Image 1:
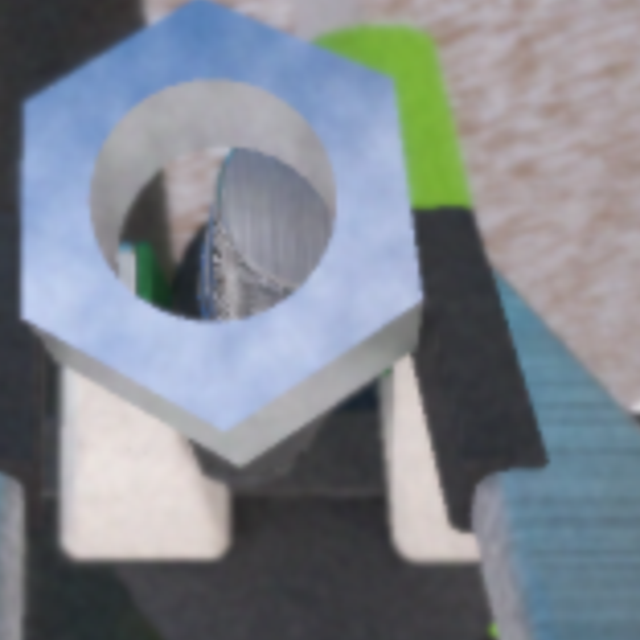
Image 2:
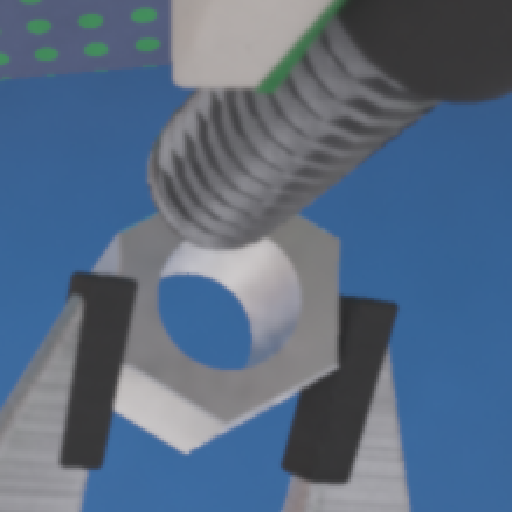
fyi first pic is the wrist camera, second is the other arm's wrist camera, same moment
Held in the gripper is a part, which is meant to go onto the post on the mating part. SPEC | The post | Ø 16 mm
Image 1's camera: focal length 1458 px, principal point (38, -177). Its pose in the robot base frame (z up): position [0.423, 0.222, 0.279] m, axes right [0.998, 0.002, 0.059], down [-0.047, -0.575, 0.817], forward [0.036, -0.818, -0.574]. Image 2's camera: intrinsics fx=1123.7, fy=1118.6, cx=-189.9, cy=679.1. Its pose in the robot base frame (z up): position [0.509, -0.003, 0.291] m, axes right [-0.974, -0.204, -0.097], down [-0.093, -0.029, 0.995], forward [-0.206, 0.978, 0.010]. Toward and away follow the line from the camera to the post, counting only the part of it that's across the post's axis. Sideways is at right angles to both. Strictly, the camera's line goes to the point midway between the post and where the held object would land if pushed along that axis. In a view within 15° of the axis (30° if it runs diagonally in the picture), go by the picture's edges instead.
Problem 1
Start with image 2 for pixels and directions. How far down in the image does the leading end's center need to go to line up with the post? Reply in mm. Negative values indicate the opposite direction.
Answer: -11.0

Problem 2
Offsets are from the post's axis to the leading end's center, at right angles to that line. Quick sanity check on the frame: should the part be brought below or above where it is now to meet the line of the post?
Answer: Above

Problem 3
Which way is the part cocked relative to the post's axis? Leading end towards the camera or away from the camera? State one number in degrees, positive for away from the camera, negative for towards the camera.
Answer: -6.7

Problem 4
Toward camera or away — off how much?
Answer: 1.1 mm away from the camera.

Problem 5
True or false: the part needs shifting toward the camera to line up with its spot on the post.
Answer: True
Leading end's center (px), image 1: (227, 253)
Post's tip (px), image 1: (309, 197)
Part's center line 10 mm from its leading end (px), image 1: (215, 212)
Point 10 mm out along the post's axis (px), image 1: (323, 158)
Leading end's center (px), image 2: (229, 298)
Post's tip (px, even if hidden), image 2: (215, 180)
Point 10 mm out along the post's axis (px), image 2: (169, 222)
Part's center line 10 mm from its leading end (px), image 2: (197, 327)
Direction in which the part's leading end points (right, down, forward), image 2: [0.02, -0.02, -1.00]
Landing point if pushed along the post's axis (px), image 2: (285, 259)
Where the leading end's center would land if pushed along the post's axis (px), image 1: (218, 291)

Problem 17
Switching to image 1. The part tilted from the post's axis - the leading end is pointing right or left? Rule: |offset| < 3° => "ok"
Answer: Right

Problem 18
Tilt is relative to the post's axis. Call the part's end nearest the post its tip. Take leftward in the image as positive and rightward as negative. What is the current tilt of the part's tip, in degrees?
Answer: -7.8°

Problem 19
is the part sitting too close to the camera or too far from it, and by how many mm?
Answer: too close to the camera, 10.0 mm

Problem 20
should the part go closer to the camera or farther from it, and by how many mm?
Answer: farther from the camera, 10.0 mm
